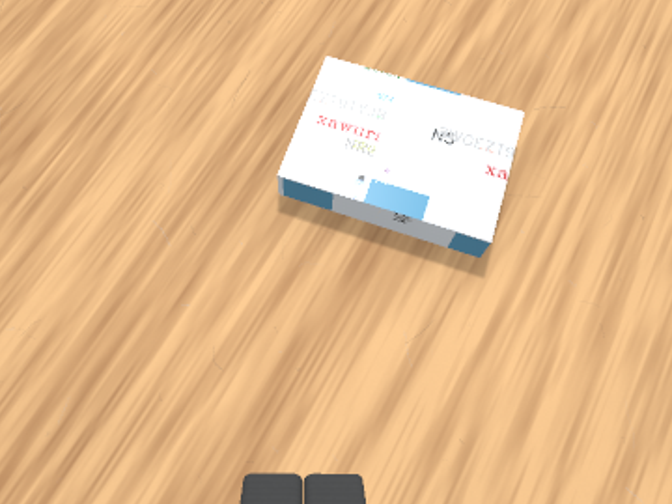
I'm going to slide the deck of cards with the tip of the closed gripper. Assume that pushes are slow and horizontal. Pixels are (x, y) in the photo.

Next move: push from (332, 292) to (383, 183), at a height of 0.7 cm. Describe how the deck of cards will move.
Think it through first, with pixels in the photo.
In the photo, it goes mostly up.
The center of mass is at (400, 153).
The push's line passes through the center of mass.
Pushing up, through the center of mass, slides it with almost no turn.
Answer: It slides along with almost no turn.
